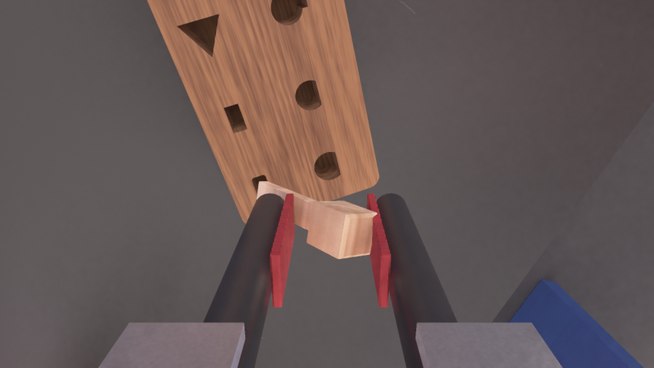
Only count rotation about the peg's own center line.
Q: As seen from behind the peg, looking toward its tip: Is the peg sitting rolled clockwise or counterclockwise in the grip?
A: Clockwise

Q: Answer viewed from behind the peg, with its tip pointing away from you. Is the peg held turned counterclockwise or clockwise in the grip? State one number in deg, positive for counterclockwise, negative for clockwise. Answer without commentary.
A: -12
